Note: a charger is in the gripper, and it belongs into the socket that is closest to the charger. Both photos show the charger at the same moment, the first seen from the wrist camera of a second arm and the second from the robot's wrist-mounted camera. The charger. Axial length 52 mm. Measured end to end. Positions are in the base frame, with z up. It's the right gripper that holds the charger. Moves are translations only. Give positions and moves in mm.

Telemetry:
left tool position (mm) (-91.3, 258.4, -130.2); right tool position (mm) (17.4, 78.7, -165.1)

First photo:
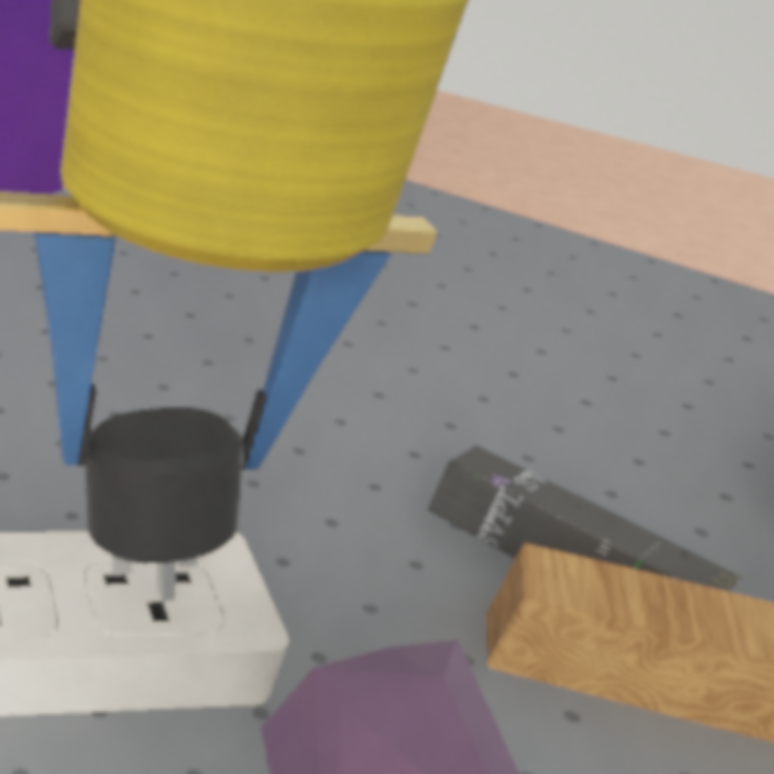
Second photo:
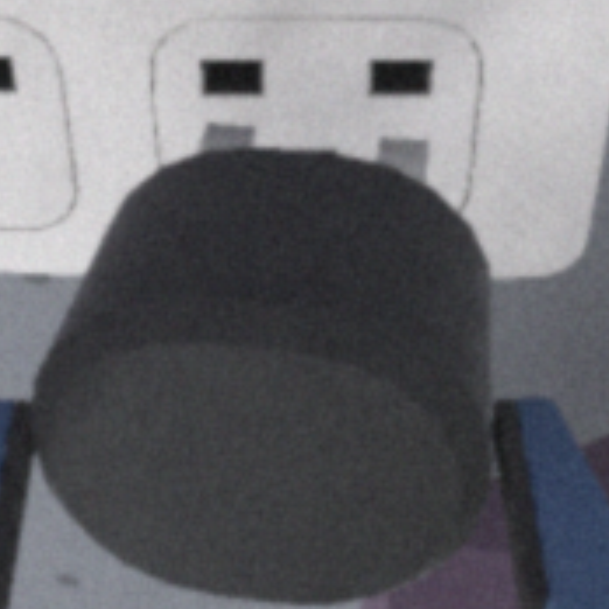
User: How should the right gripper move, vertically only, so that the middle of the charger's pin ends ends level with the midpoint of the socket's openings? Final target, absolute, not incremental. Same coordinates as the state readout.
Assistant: (17.4, 78.7, -174.5)
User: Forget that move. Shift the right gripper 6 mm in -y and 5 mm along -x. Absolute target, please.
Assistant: (12.4, 72.7, -165.1)
